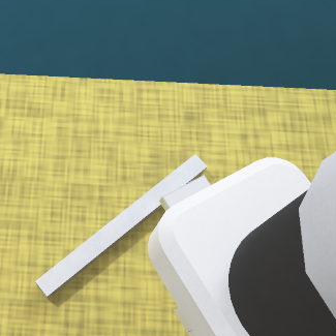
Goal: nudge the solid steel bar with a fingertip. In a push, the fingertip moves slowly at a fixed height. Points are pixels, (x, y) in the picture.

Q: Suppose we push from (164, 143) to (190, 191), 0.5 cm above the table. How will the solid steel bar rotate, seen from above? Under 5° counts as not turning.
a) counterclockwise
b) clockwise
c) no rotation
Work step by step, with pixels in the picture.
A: In the picture, it goes mostly down.
The center of mass is at (123, 224).
The push's line passes right of the center of mass.
Pushing down, right of the center of mass, turns it clockwise.
Answer: b
